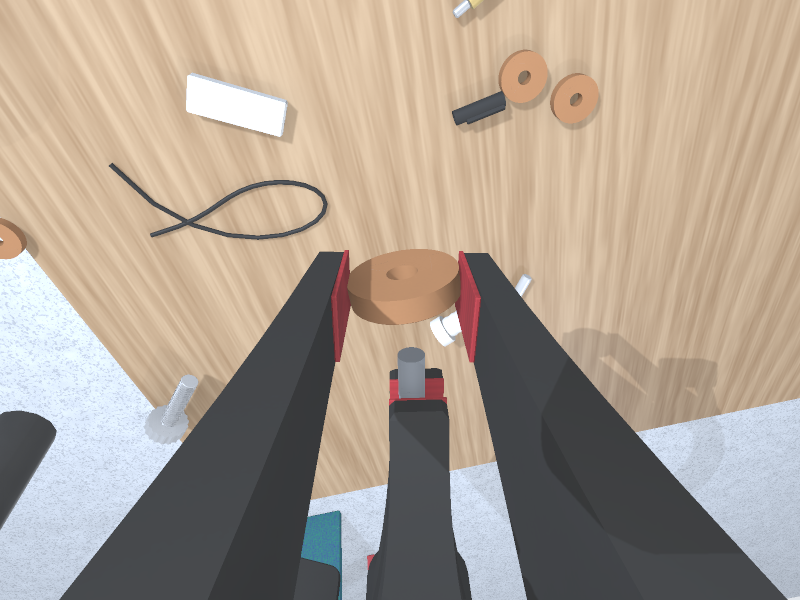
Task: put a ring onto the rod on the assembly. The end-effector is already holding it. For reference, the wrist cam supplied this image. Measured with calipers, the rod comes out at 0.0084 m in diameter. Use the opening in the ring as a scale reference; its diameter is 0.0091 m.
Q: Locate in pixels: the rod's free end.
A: (411, 354)

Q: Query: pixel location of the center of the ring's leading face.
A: (405, 295)

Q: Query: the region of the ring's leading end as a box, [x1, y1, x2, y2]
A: [351, 270, 461, 325]

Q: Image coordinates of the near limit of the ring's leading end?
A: (406, 324)

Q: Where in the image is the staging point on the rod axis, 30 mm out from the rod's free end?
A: (409, 262)

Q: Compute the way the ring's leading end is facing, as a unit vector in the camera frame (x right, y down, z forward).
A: [0.15, 0.86, 0.48]

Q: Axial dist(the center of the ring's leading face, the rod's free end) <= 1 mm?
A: no

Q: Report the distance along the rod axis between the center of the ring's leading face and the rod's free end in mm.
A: 18 mm

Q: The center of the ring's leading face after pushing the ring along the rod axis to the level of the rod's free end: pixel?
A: (407, 347)

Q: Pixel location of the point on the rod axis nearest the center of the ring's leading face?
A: (410, 300)

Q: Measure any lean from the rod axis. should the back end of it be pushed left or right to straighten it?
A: right

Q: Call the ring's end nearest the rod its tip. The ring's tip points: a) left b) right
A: b

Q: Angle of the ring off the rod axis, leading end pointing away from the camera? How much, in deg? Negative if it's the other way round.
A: 2.2

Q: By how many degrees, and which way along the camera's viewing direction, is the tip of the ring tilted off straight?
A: 2.2° away from the camera

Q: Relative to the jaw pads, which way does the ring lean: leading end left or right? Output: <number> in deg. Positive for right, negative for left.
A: 9.6

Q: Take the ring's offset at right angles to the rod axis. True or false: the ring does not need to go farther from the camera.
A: True

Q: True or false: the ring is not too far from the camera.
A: False

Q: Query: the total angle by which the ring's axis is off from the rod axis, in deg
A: 7.6
